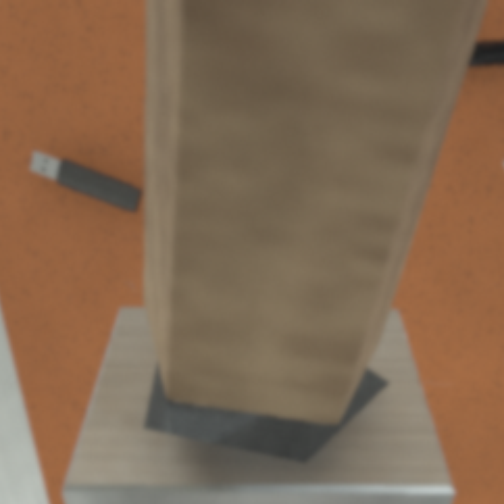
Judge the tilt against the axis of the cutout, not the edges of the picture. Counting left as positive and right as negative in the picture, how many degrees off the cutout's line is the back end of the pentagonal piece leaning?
-7°

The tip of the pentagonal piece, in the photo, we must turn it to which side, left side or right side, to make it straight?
right

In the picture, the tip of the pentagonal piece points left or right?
left

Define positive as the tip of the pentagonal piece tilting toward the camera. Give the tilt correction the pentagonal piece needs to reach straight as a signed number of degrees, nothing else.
4

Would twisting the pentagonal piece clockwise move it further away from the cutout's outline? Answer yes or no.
No

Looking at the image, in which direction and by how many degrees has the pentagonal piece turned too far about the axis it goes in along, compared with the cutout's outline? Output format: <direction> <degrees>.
counterclockwise 14

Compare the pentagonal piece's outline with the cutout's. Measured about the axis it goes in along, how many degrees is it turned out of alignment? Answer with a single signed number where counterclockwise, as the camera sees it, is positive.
+14 degrees
